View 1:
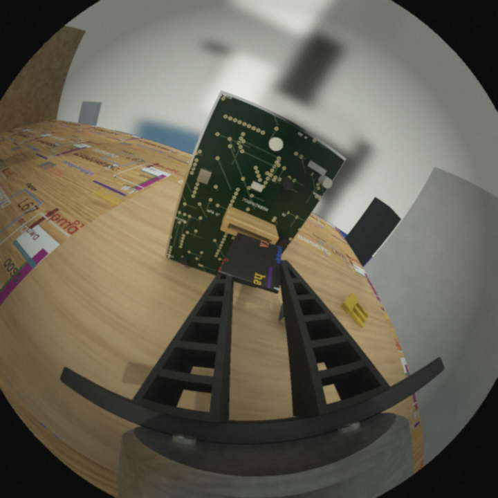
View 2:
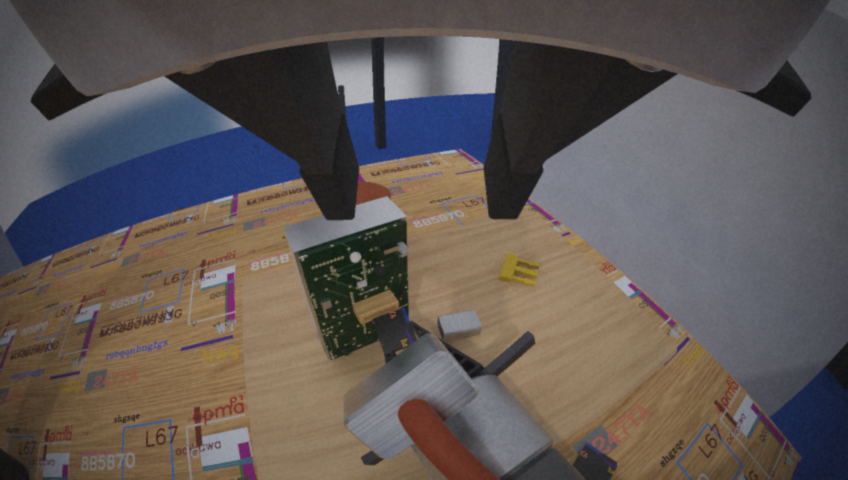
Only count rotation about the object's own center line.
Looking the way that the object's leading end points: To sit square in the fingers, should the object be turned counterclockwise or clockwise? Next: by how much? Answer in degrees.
15° counterclockwise
